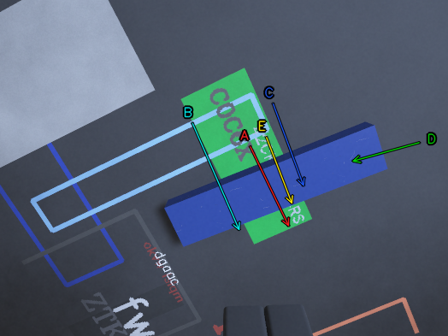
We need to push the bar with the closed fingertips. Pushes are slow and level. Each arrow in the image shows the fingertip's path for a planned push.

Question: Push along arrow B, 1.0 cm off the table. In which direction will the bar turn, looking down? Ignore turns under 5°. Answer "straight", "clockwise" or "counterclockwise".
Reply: counterclockwise
